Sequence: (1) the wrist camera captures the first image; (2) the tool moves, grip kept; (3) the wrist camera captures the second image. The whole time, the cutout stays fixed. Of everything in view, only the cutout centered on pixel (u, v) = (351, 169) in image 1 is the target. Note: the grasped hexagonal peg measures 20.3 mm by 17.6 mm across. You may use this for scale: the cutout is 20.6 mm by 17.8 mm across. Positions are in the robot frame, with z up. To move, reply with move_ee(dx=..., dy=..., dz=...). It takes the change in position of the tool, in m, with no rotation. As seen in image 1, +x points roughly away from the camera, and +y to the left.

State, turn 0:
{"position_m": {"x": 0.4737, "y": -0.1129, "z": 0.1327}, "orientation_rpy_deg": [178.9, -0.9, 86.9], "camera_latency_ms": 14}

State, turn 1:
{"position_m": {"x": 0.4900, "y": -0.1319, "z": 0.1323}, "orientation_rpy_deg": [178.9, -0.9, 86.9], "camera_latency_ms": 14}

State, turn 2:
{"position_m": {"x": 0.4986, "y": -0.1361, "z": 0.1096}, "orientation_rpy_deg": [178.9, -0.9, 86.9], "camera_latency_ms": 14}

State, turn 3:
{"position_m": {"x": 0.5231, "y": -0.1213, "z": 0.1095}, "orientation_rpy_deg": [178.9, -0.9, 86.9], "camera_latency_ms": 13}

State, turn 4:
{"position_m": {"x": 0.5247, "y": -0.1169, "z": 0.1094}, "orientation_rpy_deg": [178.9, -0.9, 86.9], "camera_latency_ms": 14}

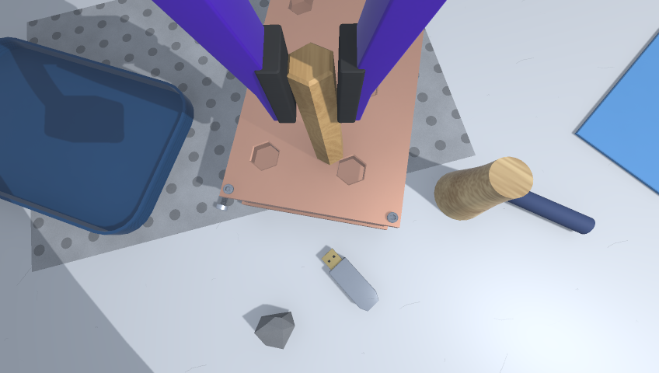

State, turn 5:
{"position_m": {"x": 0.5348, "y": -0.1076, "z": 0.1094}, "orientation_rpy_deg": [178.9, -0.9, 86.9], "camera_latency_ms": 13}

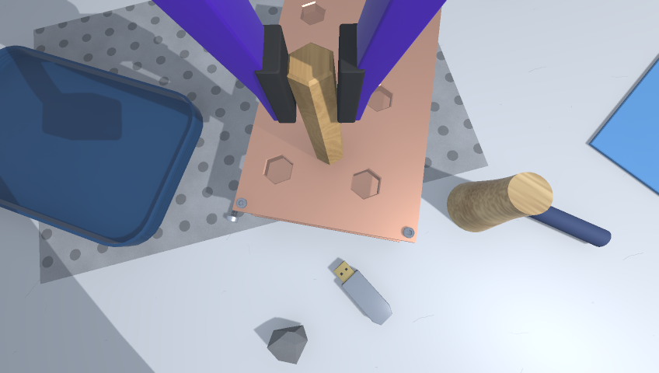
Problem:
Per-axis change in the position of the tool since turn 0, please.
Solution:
{"x": 0.0611, "y": 0.0053, "z": -0.0233}

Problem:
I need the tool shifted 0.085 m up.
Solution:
move_ee(dx=0.0000, dy=0.0000, dz=0.0850)
